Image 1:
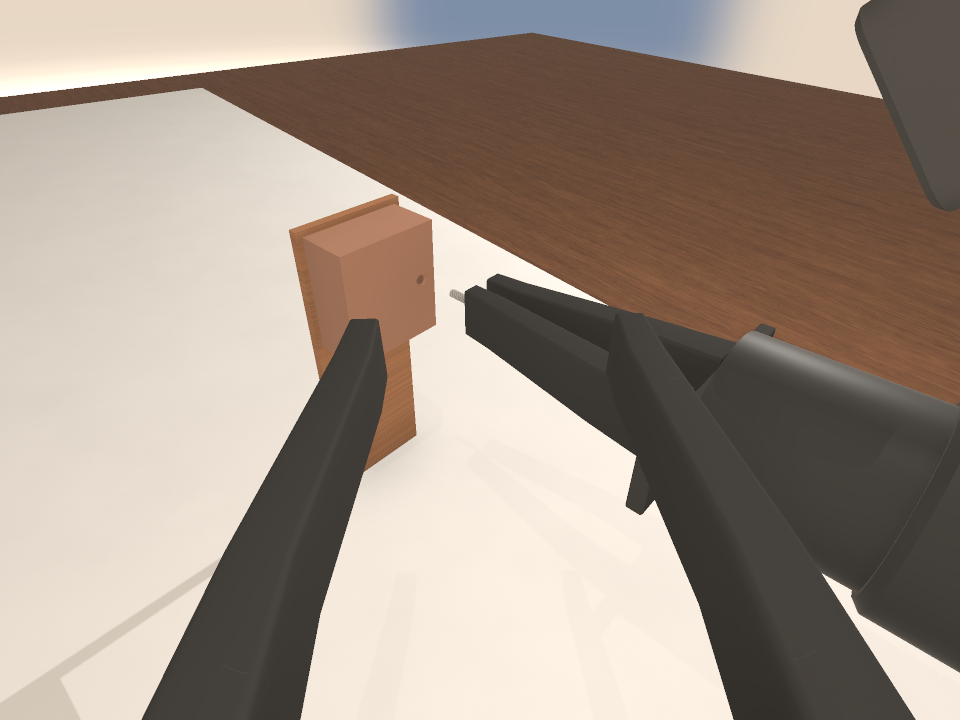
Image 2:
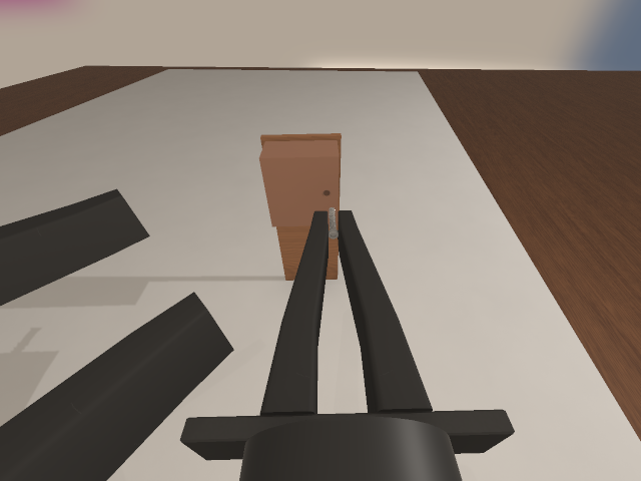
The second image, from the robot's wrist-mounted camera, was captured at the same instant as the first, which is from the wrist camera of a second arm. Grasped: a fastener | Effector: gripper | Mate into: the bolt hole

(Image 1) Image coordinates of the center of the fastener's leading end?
(452, 292)

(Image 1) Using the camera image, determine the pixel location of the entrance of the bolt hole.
(421, 280)

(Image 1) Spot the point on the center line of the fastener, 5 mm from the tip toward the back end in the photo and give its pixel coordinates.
(459, 296)

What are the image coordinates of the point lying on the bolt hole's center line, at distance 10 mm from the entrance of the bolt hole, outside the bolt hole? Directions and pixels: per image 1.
(436, 287)

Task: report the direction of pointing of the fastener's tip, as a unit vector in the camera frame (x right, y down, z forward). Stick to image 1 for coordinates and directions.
[-0.74, -0.42, 0.52]

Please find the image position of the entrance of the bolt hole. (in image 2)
(326, 193)

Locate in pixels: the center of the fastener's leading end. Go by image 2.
(331, 209)

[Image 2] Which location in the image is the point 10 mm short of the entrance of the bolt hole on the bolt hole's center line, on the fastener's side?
(327, 202)

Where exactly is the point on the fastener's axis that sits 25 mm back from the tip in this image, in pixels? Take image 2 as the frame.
(333, 234)

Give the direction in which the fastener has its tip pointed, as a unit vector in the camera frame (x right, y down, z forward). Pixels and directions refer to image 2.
[-0.02, -0.67, 0.74]

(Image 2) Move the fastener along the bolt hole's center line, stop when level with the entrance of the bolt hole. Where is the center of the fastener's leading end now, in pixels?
(330, 194)

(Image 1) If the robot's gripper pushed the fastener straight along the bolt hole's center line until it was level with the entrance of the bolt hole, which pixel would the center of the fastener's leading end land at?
(426, 279)

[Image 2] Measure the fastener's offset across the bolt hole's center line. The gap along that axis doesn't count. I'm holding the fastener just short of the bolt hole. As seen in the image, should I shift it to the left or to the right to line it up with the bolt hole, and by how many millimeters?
To the left, 3.0 mm

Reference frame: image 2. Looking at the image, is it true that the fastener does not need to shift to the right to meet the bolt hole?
Yes

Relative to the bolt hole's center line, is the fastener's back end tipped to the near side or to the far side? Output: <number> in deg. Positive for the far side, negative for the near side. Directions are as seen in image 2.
0

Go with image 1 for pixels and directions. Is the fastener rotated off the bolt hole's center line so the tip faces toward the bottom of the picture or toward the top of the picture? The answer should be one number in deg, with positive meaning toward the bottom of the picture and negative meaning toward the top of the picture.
0
